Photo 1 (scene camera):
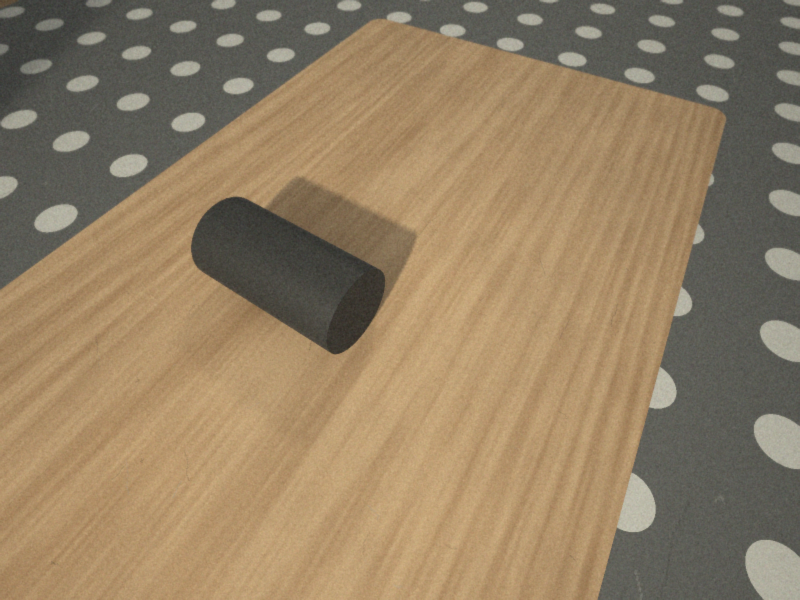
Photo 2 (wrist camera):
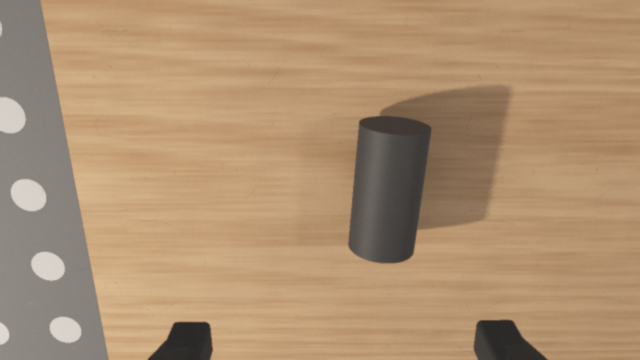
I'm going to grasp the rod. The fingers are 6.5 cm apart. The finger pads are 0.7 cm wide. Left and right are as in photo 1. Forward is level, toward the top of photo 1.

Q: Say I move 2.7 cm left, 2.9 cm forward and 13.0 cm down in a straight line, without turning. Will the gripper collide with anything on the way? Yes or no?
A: No
